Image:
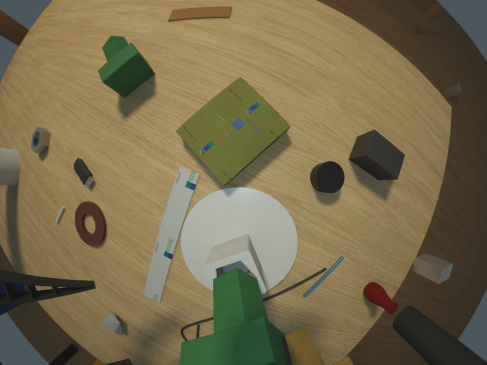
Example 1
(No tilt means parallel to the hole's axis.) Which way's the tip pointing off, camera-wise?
Toward the camera.
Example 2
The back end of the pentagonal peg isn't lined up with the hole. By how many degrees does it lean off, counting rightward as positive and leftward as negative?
+9°
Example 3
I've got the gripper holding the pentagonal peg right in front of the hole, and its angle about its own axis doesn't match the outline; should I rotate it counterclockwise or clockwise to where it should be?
Rotate it 9° clockwise.
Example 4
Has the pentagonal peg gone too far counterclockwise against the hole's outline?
Yes
